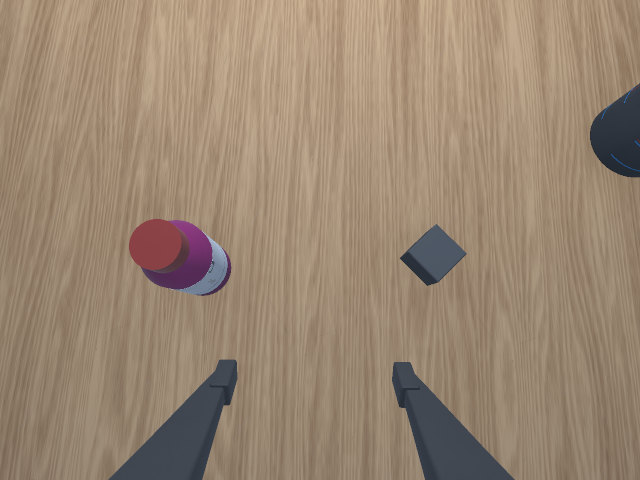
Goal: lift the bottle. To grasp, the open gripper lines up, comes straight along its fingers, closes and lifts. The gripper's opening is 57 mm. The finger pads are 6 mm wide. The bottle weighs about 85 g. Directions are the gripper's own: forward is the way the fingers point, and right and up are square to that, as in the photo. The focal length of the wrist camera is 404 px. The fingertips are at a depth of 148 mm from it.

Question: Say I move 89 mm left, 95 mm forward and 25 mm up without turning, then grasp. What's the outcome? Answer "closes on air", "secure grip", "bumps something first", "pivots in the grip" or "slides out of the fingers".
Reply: secure grip
